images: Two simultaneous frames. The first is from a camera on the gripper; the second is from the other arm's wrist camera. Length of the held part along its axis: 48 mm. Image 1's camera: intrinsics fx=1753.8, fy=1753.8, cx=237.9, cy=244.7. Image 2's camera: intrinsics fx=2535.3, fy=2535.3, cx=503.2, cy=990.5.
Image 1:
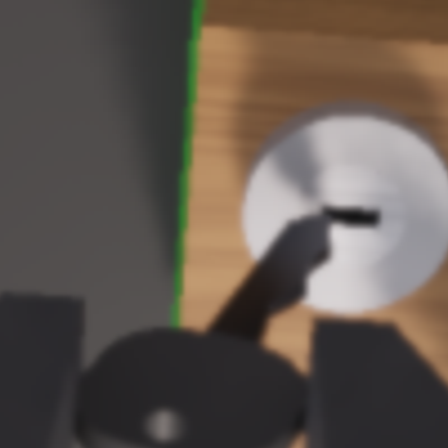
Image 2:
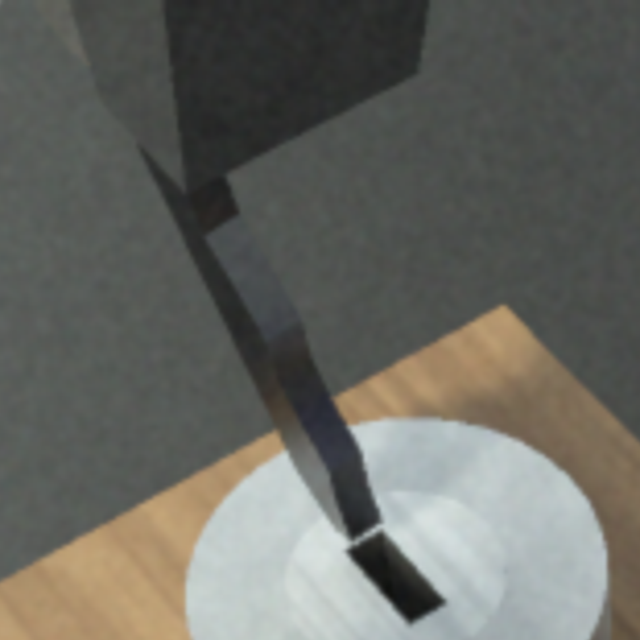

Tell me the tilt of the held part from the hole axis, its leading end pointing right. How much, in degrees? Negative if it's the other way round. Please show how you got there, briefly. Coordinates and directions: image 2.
Leading end at (360, 526)
10 mm back along its center line: (288, 375)
If it were straight, that would be at (336, 397)
The difference has a component of 43.9 px left
At about 19.42 px/mm, that's 43.9 / 19.42 = 2.3 mm
Its tail end leans asin(2.3 / 10) = 13° that way, so its leading end points right
=> +13

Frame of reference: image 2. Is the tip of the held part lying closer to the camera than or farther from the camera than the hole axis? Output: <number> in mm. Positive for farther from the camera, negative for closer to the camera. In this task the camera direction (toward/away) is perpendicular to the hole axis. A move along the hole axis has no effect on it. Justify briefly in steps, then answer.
Image 2: leading end at (360, 526), hole at (395, 577)
Image 1: leading end at (323, 222), hole at (349, 216)
Let g be the gap along the axis, d the offset away from image 2's camera, and s the offset to the right in image 2
s ≈ -1.4 mm
In image 2 it looks 3.0 mm out along the axis: 0.65 g + 0.76 d + 0.01 s = 3.0
In image 1 it looks 0.2 mm out along the axis: 0.4 g - 0.55 d - 0.73 s = 0.2
Solving: g = 1.6 mm, d = 2.6 mm
=> +2.6

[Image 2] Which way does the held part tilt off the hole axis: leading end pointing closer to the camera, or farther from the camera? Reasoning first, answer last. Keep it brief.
Leading end at (360, 526)
10 mm back along its center line: (288, 375)
If it were straight, that would be at (336, 397)
The difference has a component of 37.8 px farther from the camera
At about 14.23 px/mm, that's 37.8 / 14.23 = 2.7 mm
Its tail end leans asin(2.7 / 10) = 16° that way, so its leading end points closer to the camera
=> Closer
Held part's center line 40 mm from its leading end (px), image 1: (183, 416)
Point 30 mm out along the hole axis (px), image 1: (364, 345)
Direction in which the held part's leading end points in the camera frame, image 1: [0.35, -0.45, 0.82]
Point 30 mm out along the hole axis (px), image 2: (320, 140)
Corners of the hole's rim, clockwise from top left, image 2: (343, 551), (382, 528), (448, 603), (409, 626)
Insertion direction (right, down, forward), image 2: [0.07, 0.51, 0.86]
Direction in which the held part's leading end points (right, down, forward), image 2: [0.33, 0.66, 0.67]
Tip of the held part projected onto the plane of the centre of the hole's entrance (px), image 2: (363, 545)
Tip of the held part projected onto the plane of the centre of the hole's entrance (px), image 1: (322, 216)

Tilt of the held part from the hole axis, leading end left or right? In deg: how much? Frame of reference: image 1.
Right, 20 degrees

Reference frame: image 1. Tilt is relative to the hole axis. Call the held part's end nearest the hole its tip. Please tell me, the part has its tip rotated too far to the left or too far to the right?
Too far to the right.
